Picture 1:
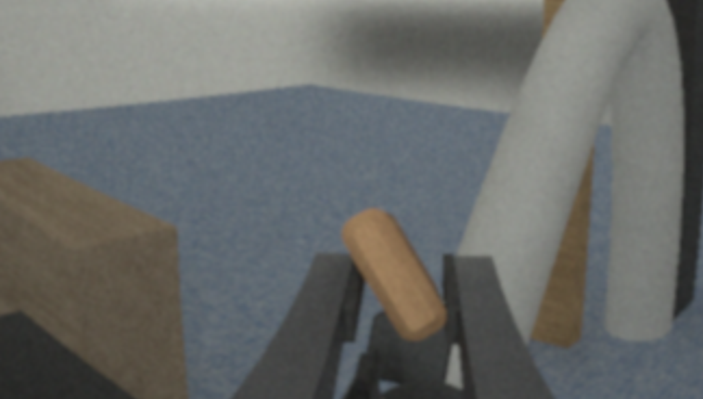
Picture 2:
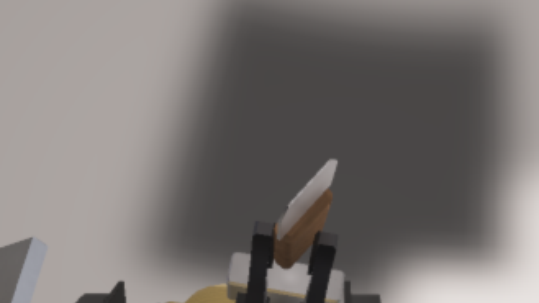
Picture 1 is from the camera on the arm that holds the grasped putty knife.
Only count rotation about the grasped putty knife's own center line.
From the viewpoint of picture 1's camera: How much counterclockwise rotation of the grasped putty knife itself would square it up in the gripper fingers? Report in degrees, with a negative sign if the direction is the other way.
-32

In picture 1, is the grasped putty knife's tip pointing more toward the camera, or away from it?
away

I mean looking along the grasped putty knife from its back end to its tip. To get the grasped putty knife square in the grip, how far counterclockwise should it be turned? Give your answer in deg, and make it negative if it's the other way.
-32
